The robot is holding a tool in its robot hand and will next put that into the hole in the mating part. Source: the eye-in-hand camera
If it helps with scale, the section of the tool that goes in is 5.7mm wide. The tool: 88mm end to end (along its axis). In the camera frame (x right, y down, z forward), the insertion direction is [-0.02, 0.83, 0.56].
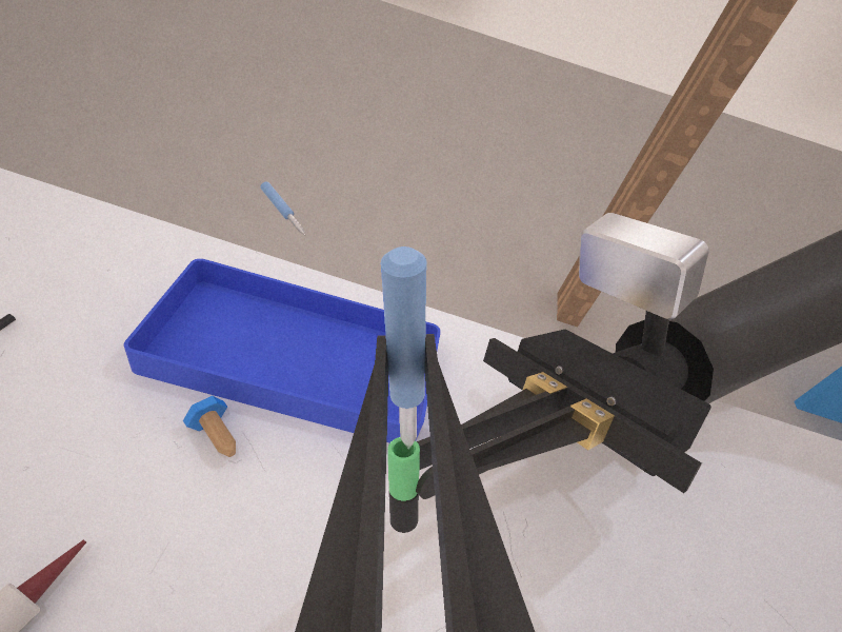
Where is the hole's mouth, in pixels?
[403, 448]
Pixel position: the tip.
[408, 448]
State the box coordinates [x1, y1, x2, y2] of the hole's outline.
[392, 440, 414, 456]
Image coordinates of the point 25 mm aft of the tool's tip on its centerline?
[407, 409]
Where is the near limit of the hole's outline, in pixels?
[403, 456]
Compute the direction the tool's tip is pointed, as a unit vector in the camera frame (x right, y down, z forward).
[0.00, 0.70, 0.71]
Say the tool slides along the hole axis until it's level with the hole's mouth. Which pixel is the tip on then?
[408, 455]
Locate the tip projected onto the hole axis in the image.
[403, 440]
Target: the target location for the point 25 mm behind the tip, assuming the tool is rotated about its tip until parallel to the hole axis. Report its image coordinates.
[409, 397]
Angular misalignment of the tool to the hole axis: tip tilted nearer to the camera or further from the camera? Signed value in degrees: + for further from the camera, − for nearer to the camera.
11.7
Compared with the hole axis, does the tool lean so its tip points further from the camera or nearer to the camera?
further
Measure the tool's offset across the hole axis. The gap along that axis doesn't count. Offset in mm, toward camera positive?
3.5 mm
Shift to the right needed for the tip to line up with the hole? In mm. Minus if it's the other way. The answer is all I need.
-1.9
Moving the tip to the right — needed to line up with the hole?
no
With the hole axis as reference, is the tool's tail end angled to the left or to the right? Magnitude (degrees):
left, 1.0°
